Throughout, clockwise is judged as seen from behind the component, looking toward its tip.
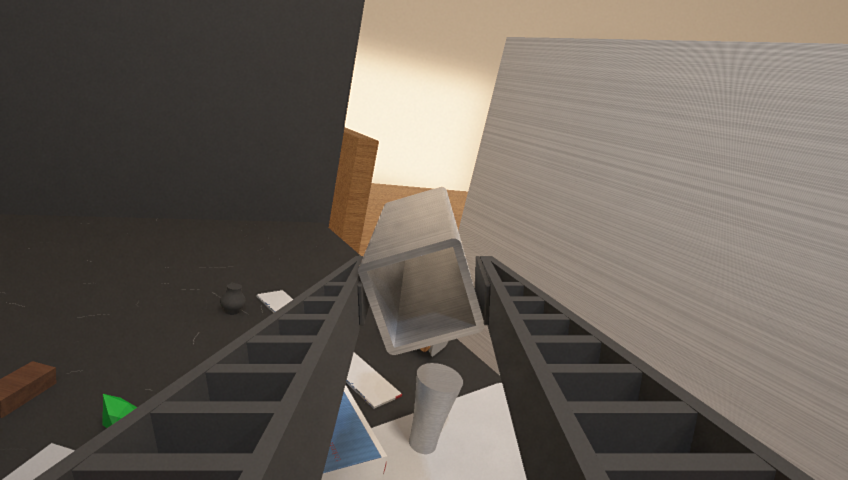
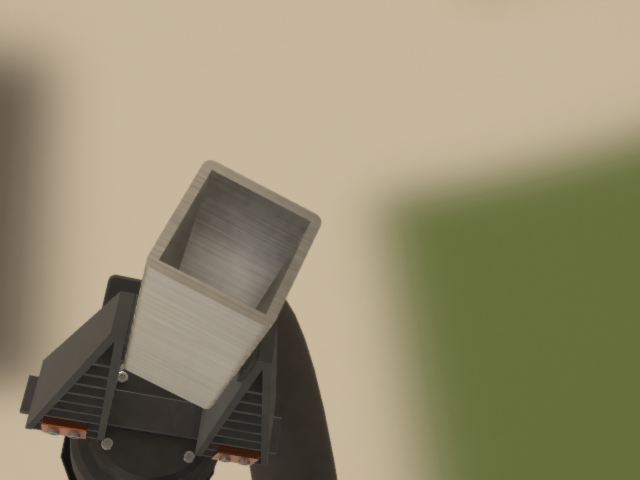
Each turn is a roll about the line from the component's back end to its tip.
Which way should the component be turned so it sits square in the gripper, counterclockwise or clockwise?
clockwise
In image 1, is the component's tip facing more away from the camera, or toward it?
away
